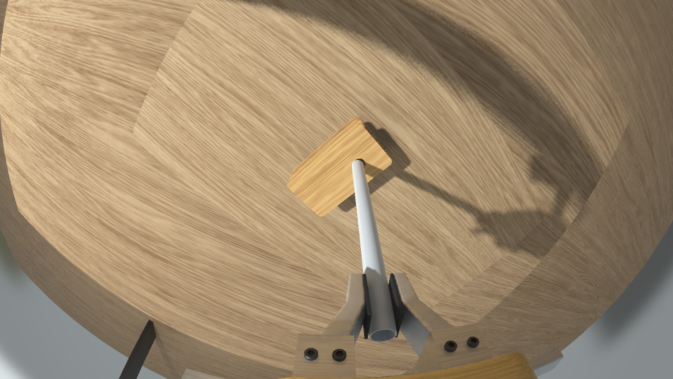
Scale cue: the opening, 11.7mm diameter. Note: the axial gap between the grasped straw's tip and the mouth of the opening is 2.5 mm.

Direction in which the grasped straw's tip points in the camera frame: [0.02, -0.45, 0.89]
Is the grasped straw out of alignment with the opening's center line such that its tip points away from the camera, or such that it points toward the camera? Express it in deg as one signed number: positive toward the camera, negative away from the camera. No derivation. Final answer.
0
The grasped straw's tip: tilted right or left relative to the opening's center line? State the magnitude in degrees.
0 degrees
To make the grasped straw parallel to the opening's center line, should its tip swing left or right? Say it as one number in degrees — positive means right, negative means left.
0
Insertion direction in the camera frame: [0.02, -0.45, 0.89]
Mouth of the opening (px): (359, 164)
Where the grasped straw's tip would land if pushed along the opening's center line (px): (357, 164)
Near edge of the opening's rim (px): (358, 158)
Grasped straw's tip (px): (357, 165)
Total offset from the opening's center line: 2.0 mm
